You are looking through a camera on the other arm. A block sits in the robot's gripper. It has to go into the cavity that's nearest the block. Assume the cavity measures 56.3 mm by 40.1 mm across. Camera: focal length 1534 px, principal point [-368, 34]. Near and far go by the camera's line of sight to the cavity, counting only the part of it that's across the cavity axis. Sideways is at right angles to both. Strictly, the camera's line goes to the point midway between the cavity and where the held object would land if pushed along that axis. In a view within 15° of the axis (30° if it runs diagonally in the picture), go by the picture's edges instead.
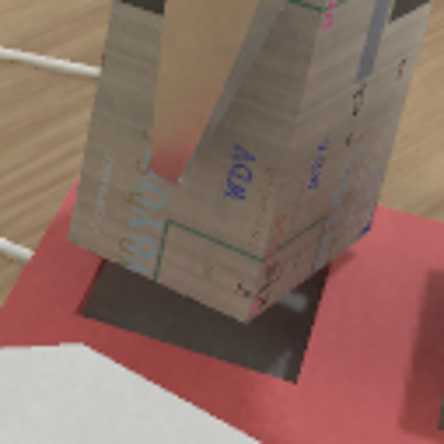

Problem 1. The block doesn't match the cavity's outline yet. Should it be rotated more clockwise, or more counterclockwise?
It should be rotated more counterclockwise.
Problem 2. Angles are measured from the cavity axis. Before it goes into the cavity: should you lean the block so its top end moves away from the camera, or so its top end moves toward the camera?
toward
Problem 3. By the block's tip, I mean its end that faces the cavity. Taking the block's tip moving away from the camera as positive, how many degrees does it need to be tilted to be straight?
6°
